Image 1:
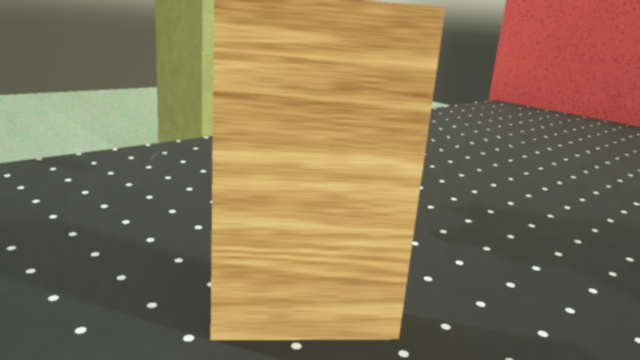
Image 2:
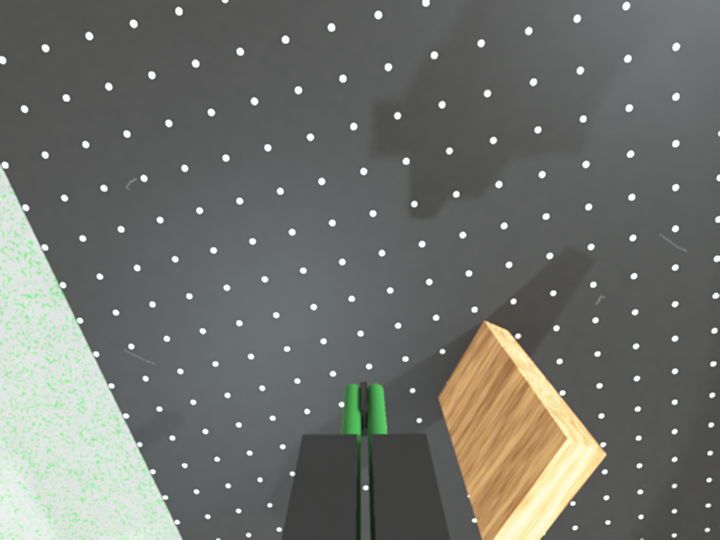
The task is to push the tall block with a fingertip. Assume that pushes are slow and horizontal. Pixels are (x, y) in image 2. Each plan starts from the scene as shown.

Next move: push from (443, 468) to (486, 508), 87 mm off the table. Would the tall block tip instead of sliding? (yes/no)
yes

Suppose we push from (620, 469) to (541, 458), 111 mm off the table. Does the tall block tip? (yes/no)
yes
